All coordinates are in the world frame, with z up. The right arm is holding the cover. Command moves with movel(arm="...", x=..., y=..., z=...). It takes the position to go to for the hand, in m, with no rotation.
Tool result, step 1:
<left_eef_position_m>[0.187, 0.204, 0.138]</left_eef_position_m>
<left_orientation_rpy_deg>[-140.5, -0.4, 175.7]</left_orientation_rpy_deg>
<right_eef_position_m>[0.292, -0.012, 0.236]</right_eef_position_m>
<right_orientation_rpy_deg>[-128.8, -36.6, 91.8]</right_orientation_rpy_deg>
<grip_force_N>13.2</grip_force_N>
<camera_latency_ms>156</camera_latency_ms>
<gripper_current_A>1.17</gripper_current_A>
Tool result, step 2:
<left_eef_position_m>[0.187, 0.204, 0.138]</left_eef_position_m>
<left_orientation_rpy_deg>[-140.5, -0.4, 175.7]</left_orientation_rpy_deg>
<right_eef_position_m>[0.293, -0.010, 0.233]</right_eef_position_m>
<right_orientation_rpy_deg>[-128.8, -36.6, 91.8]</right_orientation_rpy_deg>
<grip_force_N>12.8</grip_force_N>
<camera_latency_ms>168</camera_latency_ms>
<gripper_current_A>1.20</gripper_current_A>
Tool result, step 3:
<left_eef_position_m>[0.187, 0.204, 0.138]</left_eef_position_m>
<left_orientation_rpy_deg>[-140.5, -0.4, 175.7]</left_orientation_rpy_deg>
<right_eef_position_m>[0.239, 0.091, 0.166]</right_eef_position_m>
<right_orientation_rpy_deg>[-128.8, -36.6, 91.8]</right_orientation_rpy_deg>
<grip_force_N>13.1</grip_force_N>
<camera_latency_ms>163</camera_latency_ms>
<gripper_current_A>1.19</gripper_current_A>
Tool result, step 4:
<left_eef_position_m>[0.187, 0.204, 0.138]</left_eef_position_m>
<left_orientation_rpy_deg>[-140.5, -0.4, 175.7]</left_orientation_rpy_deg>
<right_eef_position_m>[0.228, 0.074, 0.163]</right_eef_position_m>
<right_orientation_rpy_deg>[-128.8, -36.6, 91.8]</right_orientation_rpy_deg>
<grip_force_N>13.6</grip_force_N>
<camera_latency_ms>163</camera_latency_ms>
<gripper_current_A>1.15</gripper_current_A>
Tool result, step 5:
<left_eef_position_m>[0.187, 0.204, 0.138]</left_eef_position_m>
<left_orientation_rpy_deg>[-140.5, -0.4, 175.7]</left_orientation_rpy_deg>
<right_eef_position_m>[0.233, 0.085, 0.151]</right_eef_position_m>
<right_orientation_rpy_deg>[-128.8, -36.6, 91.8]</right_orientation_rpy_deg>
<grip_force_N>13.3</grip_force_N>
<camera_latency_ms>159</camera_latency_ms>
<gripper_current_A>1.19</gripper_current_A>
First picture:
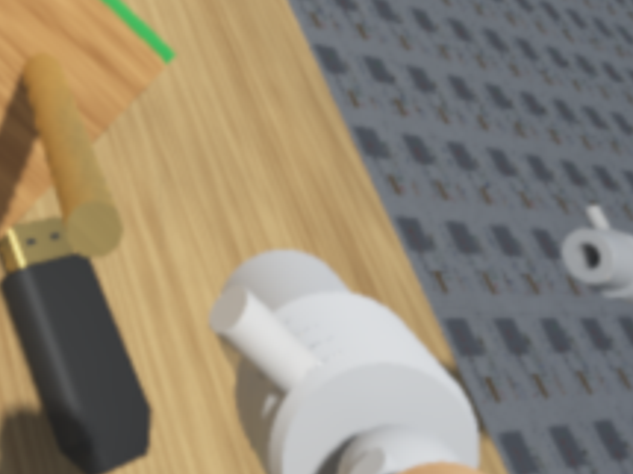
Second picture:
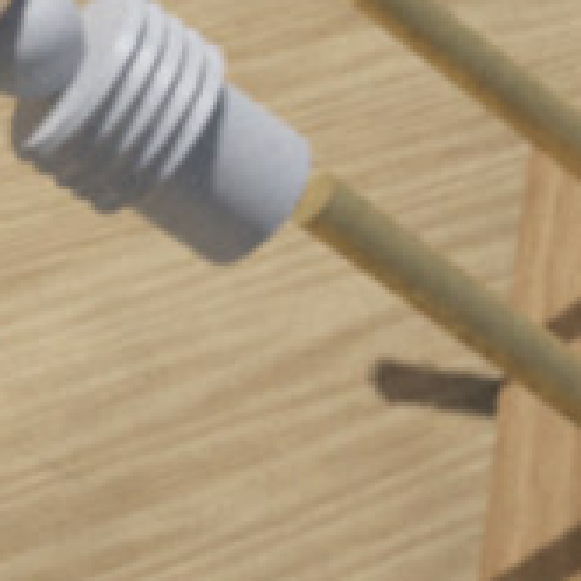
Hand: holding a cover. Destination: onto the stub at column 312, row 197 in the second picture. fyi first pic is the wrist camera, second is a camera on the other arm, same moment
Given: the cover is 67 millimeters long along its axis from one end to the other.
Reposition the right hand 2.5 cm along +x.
movel(arm="right", x=0.258, y=0.085, z=0.151)
